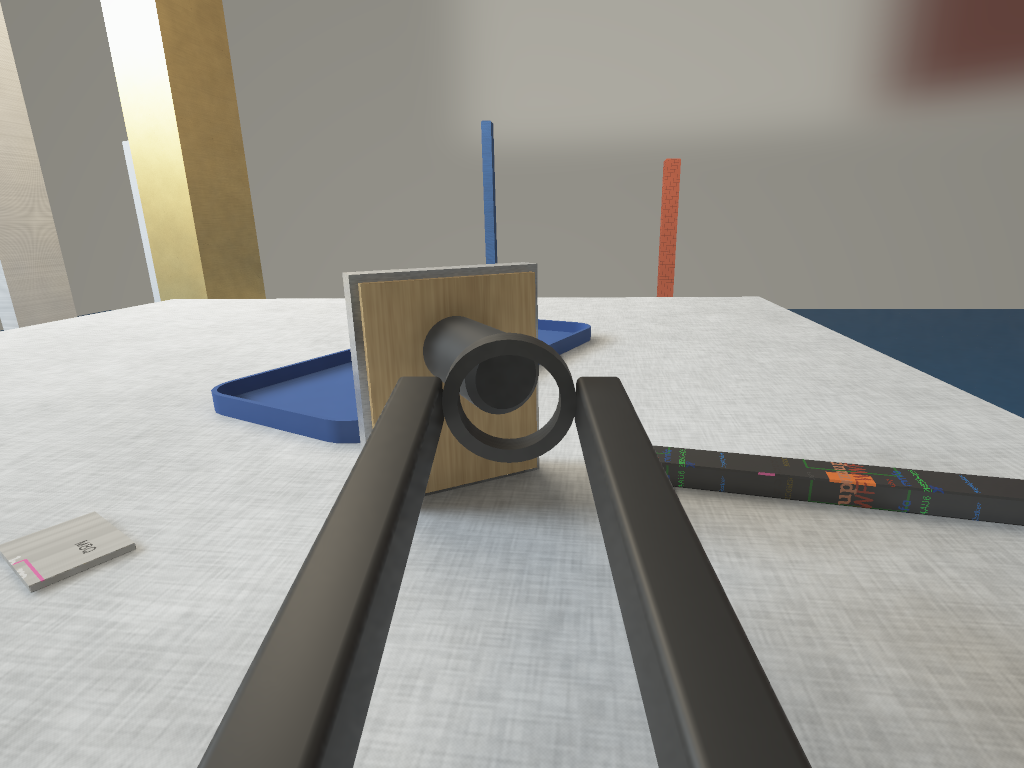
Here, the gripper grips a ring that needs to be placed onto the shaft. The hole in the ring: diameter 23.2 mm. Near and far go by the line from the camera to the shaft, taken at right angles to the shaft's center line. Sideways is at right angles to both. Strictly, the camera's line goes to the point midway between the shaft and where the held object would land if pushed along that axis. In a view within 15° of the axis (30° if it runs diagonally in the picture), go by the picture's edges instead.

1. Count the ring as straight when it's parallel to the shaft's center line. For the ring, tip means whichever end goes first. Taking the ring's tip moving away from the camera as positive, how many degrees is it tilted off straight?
18.8°
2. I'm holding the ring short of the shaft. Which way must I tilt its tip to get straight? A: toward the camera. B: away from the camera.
A
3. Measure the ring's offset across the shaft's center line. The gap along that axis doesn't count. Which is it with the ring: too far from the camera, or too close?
Too close to the camera, 3.2 mm.
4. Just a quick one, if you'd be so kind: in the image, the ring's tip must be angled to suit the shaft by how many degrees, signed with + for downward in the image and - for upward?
+19.3°
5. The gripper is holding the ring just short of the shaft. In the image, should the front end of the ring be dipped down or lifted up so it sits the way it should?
down
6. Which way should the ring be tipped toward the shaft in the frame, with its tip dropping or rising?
dropping
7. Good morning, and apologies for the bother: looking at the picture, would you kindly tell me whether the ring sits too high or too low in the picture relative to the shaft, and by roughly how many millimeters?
Too low, by 3.3 mm
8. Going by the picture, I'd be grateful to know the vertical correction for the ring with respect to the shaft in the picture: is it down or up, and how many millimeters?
Up, 3.3 mm
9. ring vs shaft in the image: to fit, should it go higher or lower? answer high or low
high
